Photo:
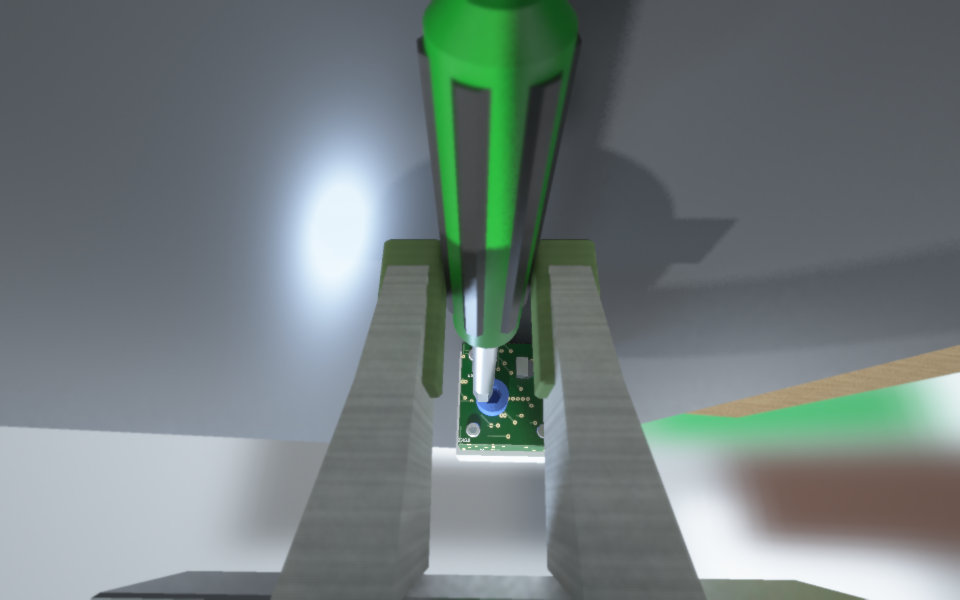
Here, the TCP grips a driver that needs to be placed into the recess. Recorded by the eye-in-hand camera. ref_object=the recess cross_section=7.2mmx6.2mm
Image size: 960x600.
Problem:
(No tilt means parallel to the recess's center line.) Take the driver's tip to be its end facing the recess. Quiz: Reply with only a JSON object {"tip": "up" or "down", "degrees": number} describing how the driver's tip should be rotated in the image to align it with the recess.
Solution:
{"tip": "up", "degrees": 4.5}
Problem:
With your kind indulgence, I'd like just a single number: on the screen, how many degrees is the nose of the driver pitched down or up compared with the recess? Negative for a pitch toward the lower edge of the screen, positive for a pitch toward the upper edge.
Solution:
-4.5°
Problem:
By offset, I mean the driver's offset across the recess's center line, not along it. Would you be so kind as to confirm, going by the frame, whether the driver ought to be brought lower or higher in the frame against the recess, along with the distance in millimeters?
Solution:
Higher, 3.5 mm
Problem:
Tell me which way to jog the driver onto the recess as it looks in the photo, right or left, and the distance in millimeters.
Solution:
Right, 3.3 millimeters
